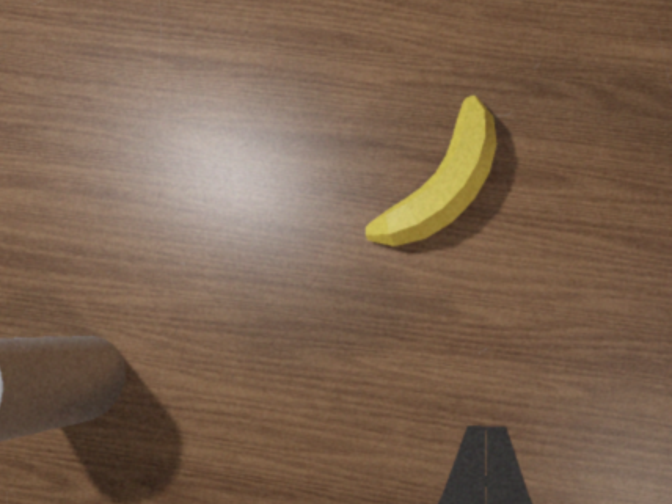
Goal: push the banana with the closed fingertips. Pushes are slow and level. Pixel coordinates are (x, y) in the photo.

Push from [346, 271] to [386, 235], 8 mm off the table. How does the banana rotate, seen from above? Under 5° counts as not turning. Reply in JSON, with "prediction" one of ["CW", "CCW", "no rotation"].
{"prediction": "no rotation"}
